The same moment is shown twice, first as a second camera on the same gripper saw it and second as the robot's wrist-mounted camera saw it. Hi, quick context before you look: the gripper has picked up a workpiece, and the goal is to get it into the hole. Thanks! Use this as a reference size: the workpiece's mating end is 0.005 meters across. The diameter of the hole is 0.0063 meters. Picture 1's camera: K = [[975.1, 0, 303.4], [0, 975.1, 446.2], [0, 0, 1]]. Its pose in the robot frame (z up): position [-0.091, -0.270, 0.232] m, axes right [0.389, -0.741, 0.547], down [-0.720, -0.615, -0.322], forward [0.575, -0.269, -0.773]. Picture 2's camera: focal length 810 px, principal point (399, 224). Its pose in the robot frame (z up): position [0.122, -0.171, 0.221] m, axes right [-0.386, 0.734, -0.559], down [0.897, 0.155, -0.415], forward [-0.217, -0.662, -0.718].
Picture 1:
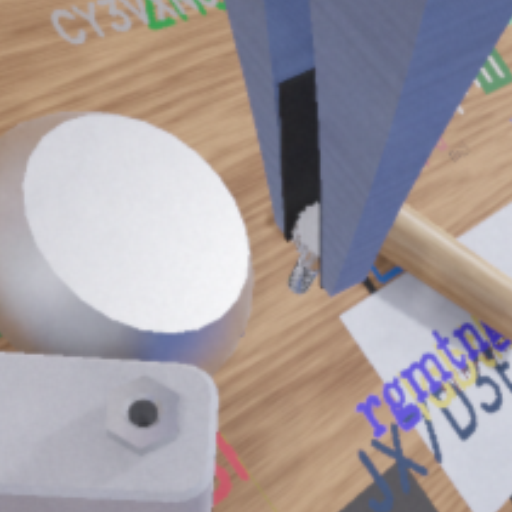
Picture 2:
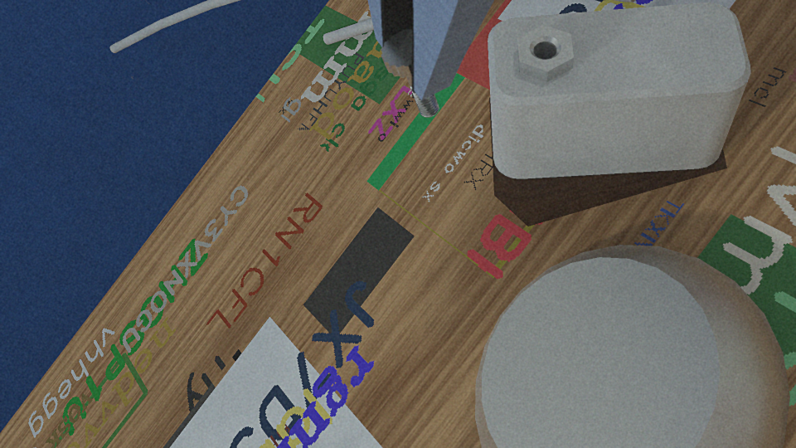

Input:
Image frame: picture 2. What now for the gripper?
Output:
Tilt the workpiece's back end 8° right and 4° towards the camera, pivoting on its leading end. Shift the workpiece 30 mm right and 27 mm away from the camera. Then push it straight in.
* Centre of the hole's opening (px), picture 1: (142, 411)
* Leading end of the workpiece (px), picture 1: (298, 284)
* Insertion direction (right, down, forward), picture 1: [-0.11, 0.39, 0.91]
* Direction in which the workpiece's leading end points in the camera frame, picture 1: [-0.26, 0.31, 0.92]
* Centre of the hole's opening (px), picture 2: (545, 47)
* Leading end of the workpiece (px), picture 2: (429, 110)
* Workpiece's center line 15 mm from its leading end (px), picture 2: (414, 68)
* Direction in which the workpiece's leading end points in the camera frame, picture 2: [0.27, 0.54, 0.80]
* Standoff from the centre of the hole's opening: 10 mm
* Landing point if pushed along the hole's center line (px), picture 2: (433, 134)
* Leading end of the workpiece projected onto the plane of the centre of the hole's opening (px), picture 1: (293, 309)
